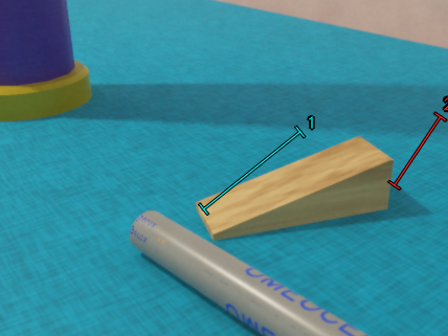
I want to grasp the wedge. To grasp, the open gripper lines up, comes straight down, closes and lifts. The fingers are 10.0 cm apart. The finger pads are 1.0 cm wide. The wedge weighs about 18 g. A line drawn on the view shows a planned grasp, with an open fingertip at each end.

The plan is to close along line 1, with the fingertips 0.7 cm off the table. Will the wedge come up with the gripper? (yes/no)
no
